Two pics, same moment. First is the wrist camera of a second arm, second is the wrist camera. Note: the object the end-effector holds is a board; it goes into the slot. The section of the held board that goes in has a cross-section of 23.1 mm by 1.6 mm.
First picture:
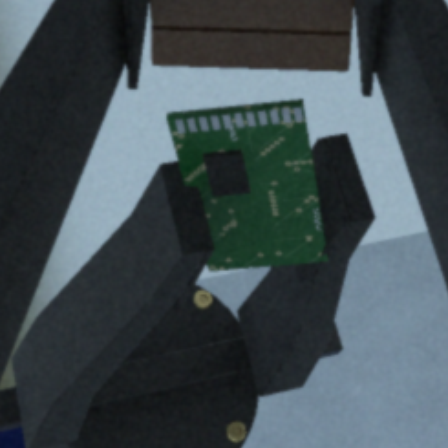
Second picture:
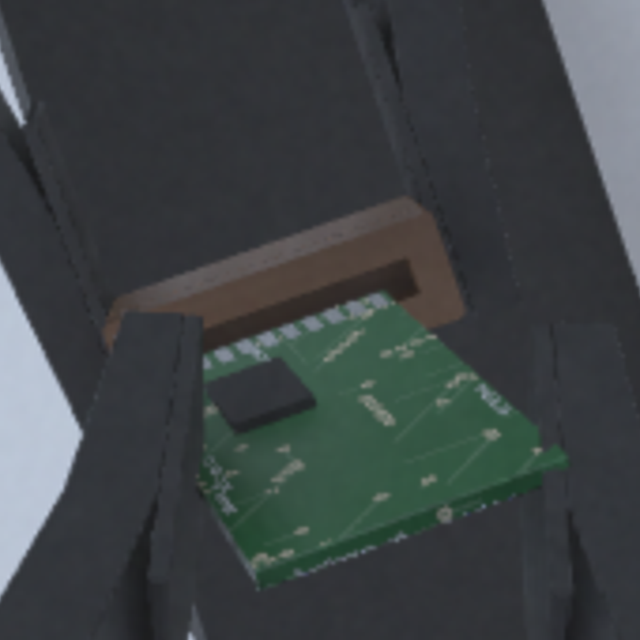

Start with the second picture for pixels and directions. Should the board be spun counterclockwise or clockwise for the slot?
Counterclockwise
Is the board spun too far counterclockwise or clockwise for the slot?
Clockwise
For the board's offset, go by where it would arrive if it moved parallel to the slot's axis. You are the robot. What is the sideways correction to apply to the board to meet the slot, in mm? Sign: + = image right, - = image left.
+2.4 mm
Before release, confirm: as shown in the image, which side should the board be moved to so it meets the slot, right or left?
Right
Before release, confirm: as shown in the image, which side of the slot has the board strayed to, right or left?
Left
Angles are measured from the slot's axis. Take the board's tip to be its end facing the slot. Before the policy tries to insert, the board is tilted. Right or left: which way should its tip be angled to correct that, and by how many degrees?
Right, 12 degrees
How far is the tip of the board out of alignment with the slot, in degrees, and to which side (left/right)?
12 degrees, left
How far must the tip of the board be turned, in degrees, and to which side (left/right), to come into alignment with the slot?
12 degrees, right
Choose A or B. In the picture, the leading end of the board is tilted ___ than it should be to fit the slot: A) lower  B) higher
B
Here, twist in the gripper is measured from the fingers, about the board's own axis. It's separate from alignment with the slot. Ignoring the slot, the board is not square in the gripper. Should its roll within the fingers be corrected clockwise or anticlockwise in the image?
Clockwise
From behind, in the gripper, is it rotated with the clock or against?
against
